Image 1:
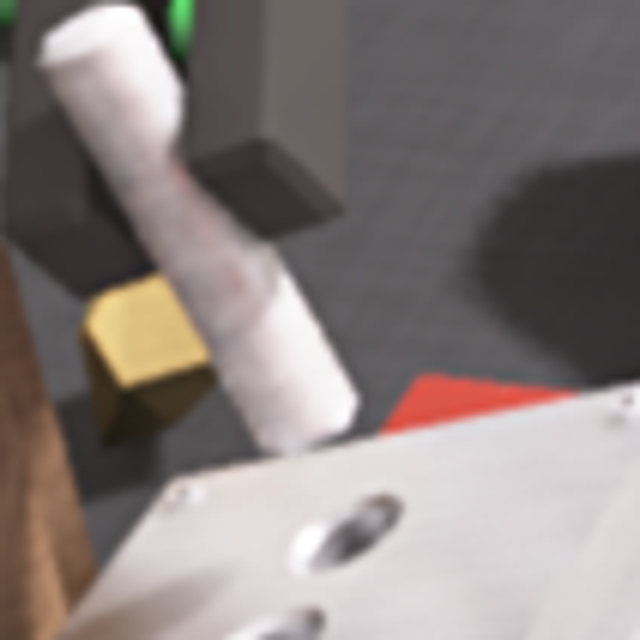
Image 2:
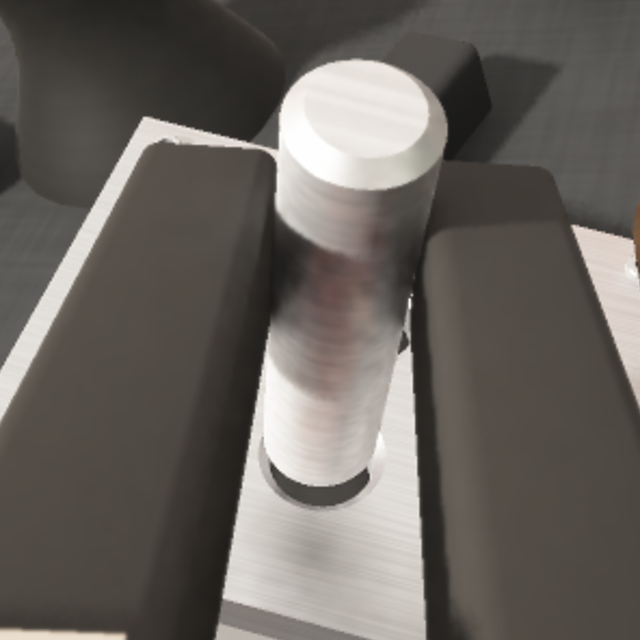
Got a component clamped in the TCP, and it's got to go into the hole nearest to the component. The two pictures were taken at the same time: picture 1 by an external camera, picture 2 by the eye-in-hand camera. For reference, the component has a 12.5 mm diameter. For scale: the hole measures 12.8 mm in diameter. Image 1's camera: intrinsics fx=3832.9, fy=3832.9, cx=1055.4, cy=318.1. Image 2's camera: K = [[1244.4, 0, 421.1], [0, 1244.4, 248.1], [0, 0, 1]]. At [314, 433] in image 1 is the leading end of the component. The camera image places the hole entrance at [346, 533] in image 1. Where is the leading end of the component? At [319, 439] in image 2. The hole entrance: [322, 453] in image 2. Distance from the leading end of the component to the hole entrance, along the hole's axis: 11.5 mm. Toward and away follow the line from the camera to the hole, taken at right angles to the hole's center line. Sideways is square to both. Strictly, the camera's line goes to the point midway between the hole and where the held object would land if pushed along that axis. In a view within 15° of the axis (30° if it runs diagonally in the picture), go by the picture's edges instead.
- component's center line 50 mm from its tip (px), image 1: [109, 73]
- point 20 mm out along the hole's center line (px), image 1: [264, 402]
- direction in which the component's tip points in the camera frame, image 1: [0.40, 0.84, 0.36]
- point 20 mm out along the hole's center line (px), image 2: [332, 358]
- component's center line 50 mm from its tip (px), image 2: [358, 161]
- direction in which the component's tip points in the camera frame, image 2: [-0.13, 0.56, 0.82]
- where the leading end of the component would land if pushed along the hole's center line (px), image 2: [314, 490]
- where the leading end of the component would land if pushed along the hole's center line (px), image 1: [361, 508]
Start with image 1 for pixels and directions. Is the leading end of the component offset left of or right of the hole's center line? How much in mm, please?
right, 3.1 mm
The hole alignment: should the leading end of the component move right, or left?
left
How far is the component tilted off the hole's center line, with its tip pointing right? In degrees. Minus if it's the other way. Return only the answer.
-2
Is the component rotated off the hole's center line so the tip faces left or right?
left
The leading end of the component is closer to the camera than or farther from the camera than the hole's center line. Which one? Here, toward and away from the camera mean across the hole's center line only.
farther
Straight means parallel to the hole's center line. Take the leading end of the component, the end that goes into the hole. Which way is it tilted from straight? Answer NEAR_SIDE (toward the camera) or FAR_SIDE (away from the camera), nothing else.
NEAR_SIDE
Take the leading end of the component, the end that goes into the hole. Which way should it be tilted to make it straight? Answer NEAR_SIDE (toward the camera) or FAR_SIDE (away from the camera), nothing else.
FAR_SIDE
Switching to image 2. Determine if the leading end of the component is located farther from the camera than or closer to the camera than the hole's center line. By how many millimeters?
closer, 5.0 mm
